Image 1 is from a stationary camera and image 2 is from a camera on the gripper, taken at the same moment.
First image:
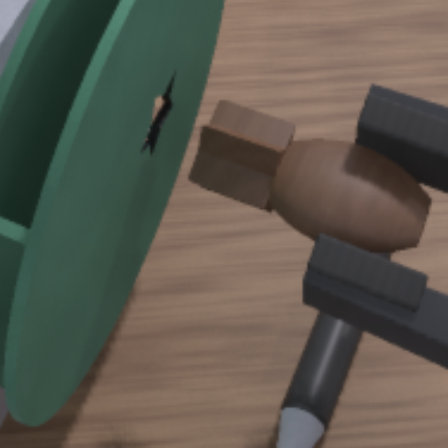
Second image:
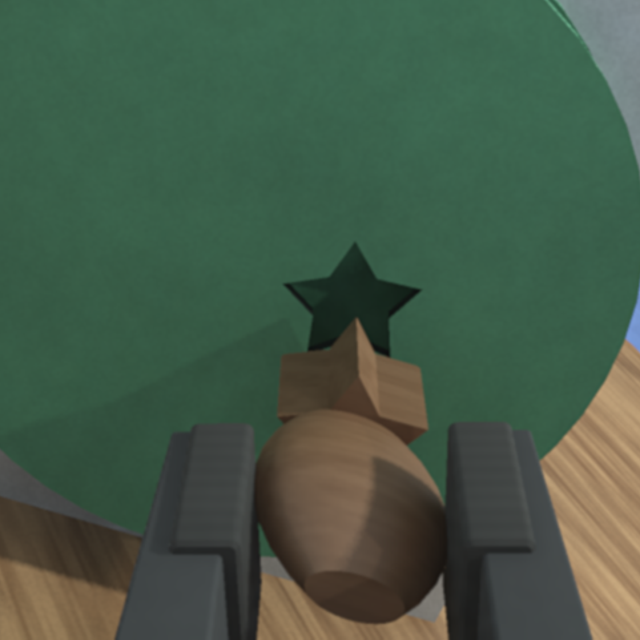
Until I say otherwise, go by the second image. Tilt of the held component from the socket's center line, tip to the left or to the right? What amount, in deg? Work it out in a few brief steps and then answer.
Tip at x=348, y=378
30 mm back along its center line: x=351, y=505
If it were straight, that would be at x=349, y=513
The difference has a component of 3.0 px to the right
At about 8.26 px/mm, that's 3.0 / 8.26 = 0.4 mm
Its rear end leans asin(0.4 / 30) = 1° that way, so its tip points to the left
So: Left, 1 deg
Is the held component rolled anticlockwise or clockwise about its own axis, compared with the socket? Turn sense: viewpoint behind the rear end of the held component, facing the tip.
Clockwise
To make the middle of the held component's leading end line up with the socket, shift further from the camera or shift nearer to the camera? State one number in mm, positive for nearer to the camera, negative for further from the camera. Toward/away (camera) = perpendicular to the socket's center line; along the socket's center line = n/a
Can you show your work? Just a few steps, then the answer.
The second image: tip at x=348, y=378, socket at x=351, y=306
The first image: tip at x=204, y=145, socket at x=159, y=117
Let g be the gap along the axis, d the offset away from the second image's camera, and s the offset to the right in the second image
s ≈ -0.6 mm
In the second image it looks 10.2 mm out along the axis: 0.49 g + 0.87 d = 10.2
In the first image it looks 10.8 mm out along the axis: 0.98 g + 0.19 d + 0.05 s = 10.8
Solving: g = 9.9 mm, d = 6.2 mm
So: 6.2
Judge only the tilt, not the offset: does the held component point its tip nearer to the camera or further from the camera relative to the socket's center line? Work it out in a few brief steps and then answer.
If it were straight, the held component would be seen about 33° from end-on
It's seen about 31° from end-on
Its rear end leans 33 - 31 = 2° nearer to the camera, so its tip points further from the camera
So: Further
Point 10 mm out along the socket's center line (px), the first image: x=204, y=134
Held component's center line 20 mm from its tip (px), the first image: x=295, y=177
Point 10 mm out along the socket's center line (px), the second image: x=351, y=341
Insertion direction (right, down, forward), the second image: [0.02, -0.48, 0.88]
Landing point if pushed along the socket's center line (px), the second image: x=348, y=342
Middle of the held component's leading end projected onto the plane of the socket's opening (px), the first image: x=161, y=128
